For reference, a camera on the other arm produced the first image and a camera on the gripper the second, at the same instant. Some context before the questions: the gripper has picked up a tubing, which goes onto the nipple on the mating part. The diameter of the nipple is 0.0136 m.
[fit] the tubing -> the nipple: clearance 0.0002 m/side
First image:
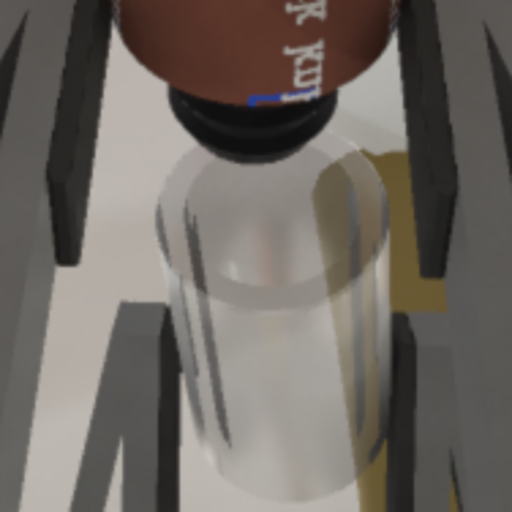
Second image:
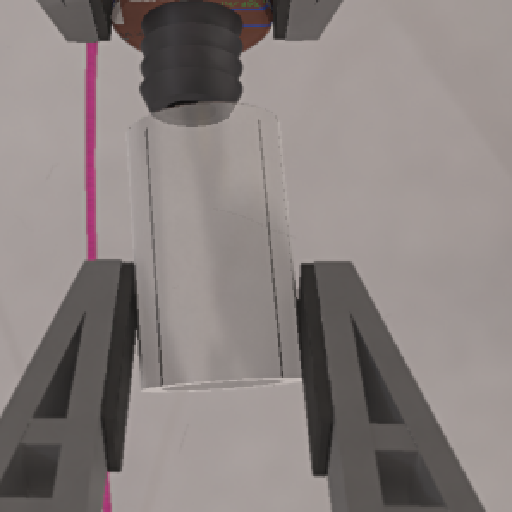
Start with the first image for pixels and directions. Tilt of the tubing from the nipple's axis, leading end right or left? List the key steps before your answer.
Leading end at [271, 209]
30 mm back along its center line: [290, 400]
If it were straight, that would be at [264, 416]
The difference has a component of 25.7 px right
At about 10.8 px/mm, that's 25.7 / 10.8 = 2.4 mm
Its rear end leans asin(2.4 / 30) = 5° that way, so its leading end points left
So: Left
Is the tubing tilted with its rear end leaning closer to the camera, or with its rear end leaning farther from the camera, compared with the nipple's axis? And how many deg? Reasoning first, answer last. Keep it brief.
Leading end at [271, 209]
30 mm back along its center line: [290, 400]
If it were straight, that would be at [264, 416]
The difference has a component of 16.4 px farther from the camera
At about 9.85 px/mm, that's 16.4 / 9.85 = 1.7 mm
Its rear end leans asin(1.7 / 30) = 3° that way, so its leading end points closer to the camera
So: Farther, 3 deg
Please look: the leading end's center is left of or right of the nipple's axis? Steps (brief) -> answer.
Leading end at [271, 209], nipple at [252, 113]
Gap along the axis ≈ 4.9 mm
Pushed straight on, it lands at [272, 169]
Its miss has a component of 22.0 px right
Scale that way ≈ 12.7 px/mm
Offset = 22.0 / 12.7 = 1.7 mm
So: Right
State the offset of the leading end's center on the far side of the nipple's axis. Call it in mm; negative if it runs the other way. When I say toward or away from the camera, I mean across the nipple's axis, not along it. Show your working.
The first image: leading end at [271, 209], nipple at [252, 113]
The second image: leading end at [202, 129], nipple at [190, 111]
Let g be the gap along the axis, d the offset away from the first image's camera, and s the offset to the right in the first image
s ≈ 1.7 mm
In the first image it looks 7.5 mm out along the axis: 0.67 g - 0.74 d + 0.01 s = 7.5
In the second image it looks 2.2 mm out along the axis: 0.92 g + 0.4 d - 0.02 s = 2.2
Solving: g = 4.9 mm, d = -5.7 mm
So: -5.7
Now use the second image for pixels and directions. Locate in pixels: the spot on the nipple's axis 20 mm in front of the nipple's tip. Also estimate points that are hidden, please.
[188, 261]
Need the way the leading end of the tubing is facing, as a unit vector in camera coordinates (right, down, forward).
[-0.06, -0.97, 0.23]
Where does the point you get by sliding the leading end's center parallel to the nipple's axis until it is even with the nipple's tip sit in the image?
[203, 92]
